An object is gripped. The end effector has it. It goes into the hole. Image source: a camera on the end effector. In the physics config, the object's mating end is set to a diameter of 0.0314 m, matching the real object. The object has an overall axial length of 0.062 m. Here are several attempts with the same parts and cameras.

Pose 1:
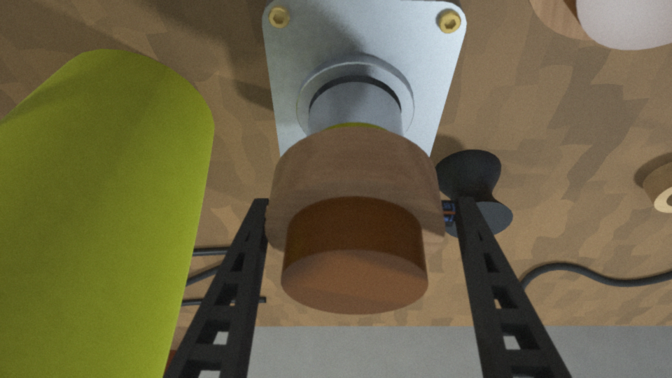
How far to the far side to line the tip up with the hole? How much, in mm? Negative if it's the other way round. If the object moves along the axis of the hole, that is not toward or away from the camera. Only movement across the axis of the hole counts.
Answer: 0
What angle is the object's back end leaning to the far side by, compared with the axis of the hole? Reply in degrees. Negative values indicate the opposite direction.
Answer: 0
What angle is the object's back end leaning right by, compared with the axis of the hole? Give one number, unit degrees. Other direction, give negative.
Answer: 0
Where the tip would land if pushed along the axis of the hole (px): (354, 114)
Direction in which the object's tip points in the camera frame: [0.03, -0.78, 0.63]
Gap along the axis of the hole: 2 mm

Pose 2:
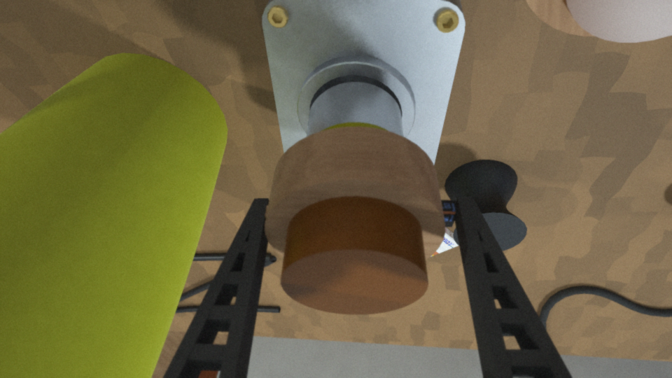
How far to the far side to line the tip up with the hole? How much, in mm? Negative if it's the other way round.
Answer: 0
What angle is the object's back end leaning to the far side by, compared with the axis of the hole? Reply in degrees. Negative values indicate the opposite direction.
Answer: +2
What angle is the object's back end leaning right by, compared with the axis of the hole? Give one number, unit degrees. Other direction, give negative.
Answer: +5
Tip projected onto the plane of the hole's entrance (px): (355, 115)
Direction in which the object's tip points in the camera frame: [0.03, -0.78, 0.63]
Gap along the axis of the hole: 1 mm

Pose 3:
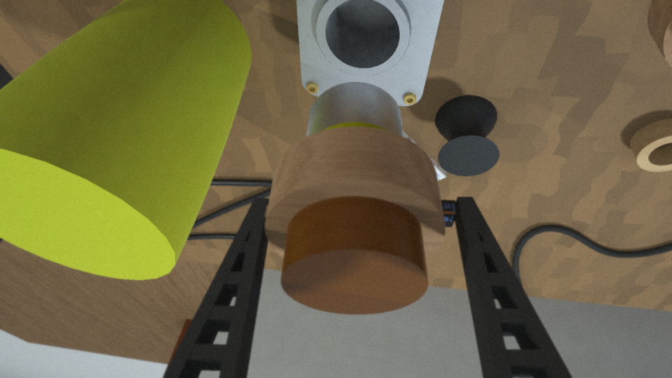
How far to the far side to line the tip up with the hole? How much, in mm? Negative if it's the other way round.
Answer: +1
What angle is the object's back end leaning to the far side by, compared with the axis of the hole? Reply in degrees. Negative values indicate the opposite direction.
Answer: -1
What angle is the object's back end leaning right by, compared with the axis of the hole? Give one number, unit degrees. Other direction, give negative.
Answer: +7
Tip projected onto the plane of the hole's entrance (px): (371, 36)
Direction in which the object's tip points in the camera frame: [0.03, -0.78, 0.63]
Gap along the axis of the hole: 53 mm

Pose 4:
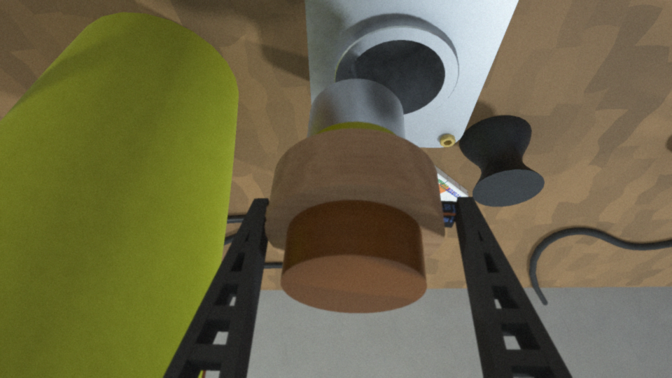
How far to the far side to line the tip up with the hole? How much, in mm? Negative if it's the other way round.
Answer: -7
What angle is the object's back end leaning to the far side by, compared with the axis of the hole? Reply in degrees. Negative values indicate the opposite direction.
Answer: -3
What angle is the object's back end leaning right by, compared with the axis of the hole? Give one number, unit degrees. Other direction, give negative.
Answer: -1
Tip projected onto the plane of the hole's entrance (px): (356, 99)
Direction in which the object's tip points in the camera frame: [0.04, -0.80, 0.59]
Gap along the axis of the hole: 7 mm
